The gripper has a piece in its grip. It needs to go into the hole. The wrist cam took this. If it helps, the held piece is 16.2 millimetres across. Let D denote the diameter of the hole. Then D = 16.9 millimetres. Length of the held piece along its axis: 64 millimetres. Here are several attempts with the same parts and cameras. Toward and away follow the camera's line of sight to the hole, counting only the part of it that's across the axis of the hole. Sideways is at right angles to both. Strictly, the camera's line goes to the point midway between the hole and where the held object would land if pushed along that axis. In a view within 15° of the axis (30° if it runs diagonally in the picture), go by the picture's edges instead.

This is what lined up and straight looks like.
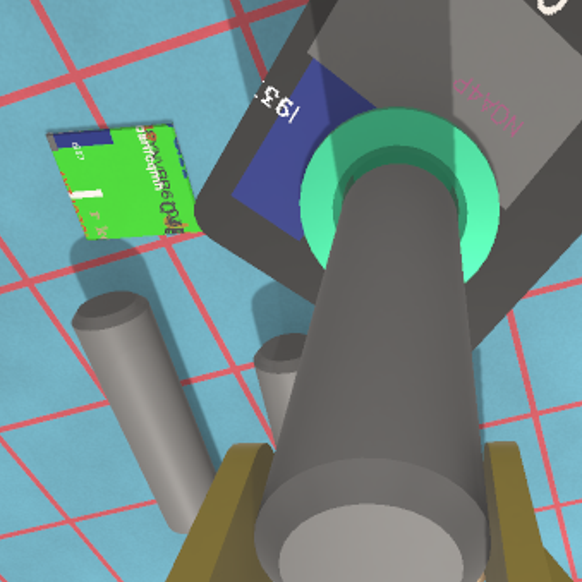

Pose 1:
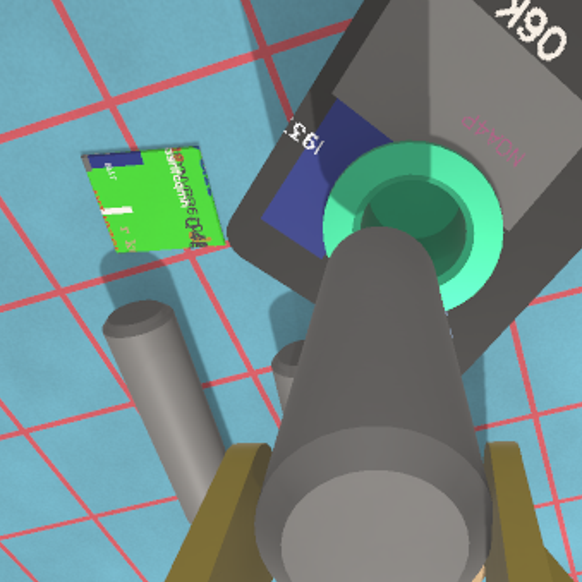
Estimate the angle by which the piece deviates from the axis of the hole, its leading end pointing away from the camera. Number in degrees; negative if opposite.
10
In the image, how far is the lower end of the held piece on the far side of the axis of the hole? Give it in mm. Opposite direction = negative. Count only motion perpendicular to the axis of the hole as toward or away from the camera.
3.1
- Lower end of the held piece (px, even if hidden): (380, 279)
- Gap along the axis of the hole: 10.0 mm

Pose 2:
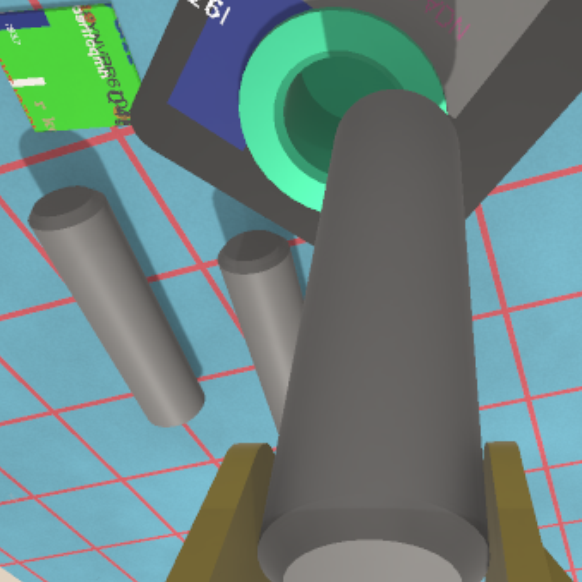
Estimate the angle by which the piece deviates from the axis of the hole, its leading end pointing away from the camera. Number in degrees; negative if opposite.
0
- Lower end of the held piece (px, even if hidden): (397, 145)
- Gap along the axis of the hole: 6.2 mm

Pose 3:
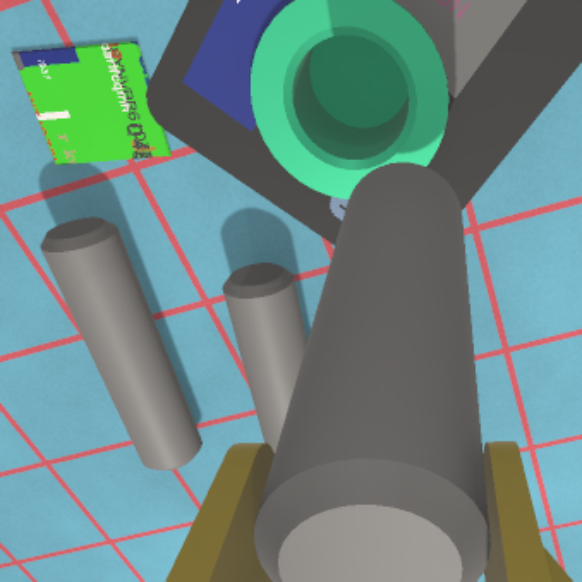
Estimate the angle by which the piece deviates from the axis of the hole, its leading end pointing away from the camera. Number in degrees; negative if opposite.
0
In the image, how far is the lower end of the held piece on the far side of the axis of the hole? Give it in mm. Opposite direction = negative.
10.3
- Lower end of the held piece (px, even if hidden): (404, 216)
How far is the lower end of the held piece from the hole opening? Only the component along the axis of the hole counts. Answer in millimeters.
Hard to tell from nearly end-on: about 9 to 21 mm. A look from the side would help.

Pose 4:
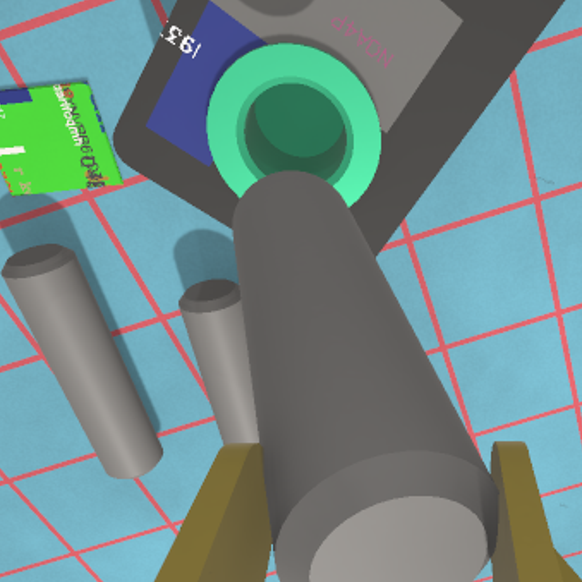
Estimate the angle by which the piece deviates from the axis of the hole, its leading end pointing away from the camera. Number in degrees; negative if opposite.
3
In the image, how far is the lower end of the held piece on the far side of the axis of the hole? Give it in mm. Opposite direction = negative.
4.3
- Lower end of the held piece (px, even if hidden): (292, 225)
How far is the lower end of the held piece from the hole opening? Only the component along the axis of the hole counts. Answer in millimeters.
Hard to tell from nearly end-on: about 24 to 37 mm. A look from the side would help.

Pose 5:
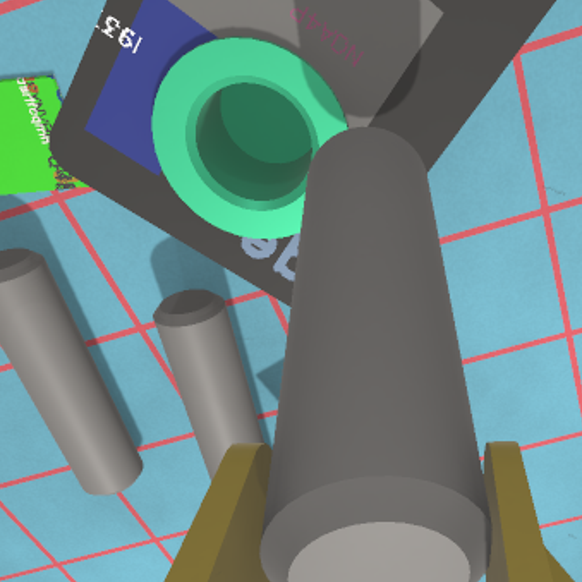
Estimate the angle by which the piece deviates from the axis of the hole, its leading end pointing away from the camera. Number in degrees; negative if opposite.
-4
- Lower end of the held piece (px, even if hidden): (368, 182)
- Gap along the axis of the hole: 11.3 mm

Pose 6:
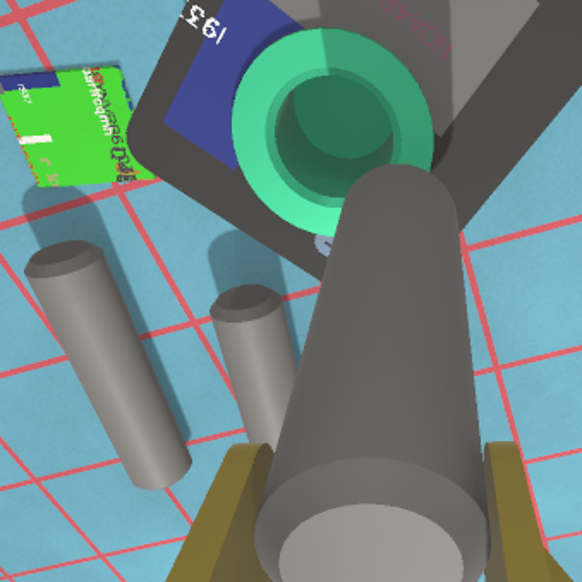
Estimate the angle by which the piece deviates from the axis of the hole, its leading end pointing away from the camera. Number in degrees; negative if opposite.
1
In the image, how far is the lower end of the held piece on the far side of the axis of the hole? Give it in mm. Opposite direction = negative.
6.0
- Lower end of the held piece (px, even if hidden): (399, 217)
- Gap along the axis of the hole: 7.1 mm

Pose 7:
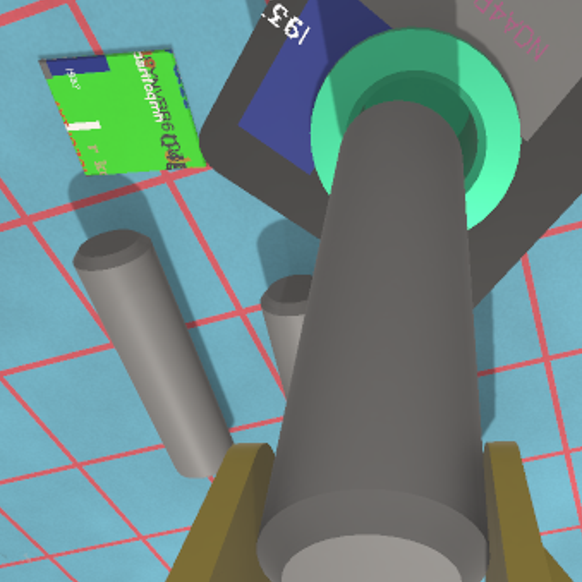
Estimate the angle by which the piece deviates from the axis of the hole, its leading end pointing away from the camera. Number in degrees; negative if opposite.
-5
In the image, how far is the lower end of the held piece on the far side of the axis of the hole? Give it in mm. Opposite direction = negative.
0.6
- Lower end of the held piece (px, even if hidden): (401, 157)
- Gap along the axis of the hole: 2.5 mm
